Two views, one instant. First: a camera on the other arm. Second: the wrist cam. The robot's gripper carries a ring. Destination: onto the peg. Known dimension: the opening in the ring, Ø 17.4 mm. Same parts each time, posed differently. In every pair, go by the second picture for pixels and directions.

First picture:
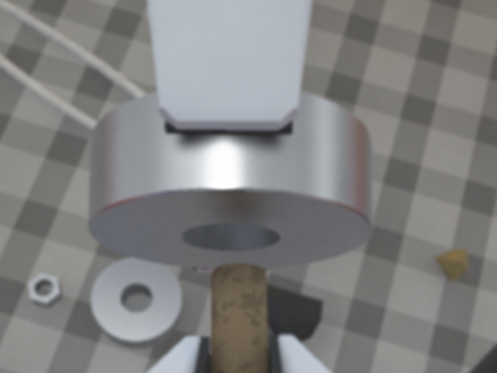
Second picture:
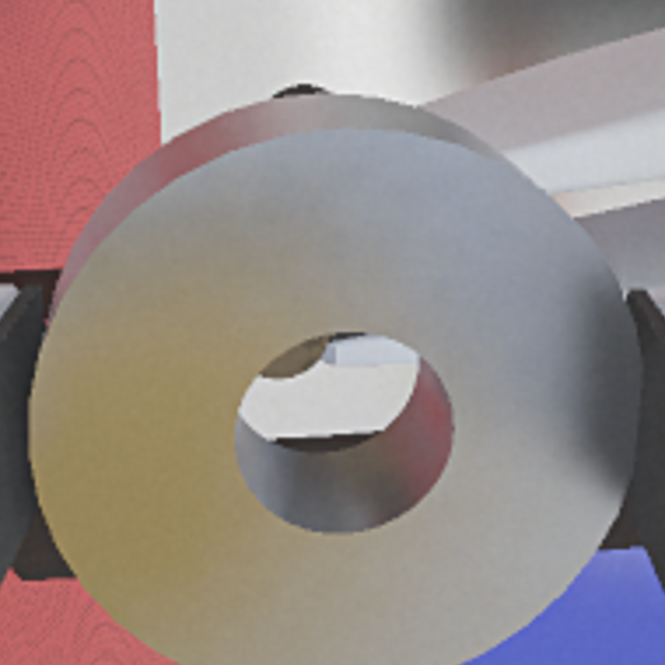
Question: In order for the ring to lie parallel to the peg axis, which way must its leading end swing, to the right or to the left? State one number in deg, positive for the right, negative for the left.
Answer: +8
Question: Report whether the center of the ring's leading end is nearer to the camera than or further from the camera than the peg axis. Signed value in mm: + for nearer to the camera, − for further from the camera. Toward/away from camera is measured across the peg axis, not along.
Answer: -1.0
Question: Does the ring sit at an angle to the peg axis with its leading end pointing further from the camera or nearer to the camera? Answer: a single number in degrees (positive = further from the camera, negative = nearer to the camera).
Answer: +2
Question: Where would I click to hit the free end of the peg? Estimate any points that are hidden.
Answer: (276, 330)
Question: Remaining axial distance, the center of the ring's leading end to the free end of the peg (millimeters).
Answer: 4.8 mm

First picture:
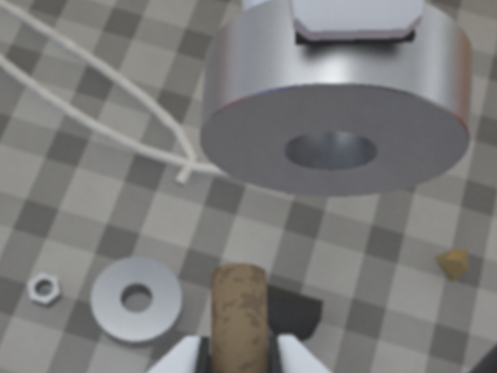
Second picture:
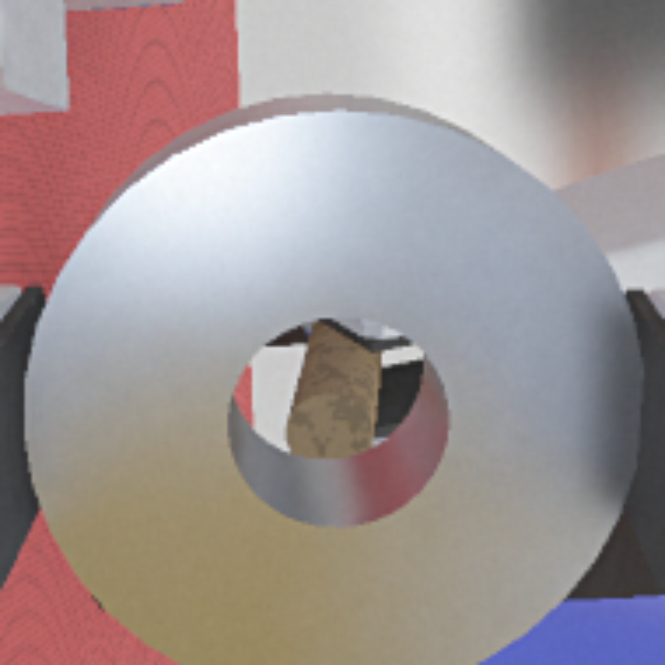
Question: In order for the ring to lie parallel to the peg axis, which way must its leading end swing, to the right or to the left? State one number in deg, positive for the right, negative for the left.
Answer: +7
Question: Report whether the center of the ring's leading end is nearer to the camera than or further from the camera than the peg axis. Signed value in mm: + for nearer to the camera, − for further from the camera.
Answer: +17.0
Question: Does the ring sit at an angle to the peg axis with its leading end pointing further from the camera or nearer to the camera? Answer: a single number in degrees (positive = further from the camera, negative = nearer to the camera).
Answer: +6
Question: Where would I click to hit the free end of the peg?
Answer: (329, 435)
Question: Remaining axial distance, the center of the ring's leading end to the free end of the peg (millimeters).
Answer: 22.9 mm

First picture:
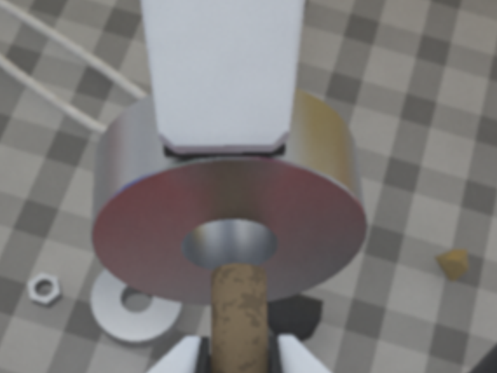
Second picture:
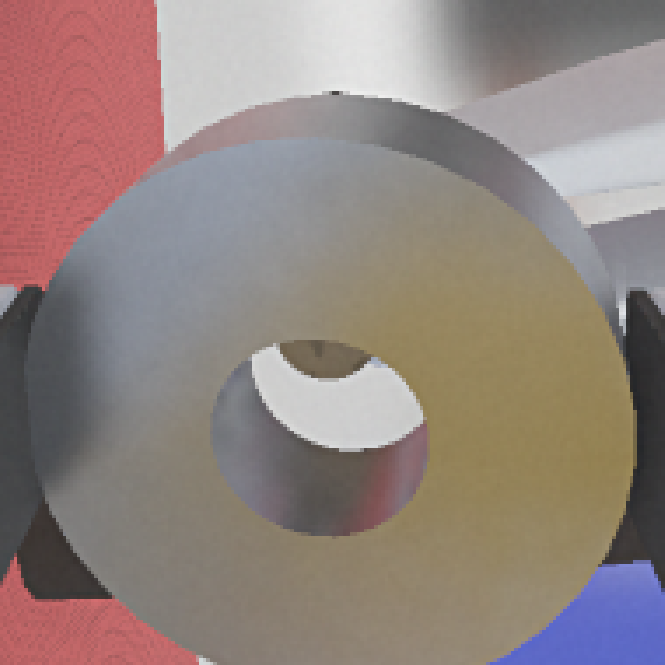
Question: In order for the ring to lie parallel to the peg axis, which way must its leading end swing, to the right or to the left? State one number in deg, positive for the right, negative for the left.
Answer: -8
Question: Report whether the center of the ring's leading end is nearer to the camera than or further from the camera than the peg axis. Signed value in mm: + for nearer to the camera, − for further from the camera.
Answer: -1.5
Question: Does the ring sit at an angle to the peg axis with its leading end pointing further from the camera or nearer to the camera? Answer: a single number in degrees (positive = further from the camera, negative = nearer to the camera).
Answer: -3
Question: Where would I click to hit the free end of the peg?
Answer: (328, 330)
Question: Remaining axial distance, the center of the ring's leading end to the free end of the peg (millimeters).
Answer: 4.3 mm
